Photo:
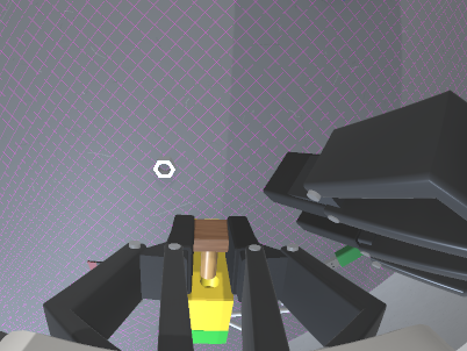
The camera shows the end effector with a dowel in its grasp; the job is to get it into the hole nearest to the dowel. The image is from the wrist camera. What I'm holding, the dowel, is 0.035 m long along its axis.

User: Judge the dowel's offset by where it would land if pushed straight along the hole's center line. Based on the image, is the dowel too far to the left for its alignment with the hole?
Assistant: Yes
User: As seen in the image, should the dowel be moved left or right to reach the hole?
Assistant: Right
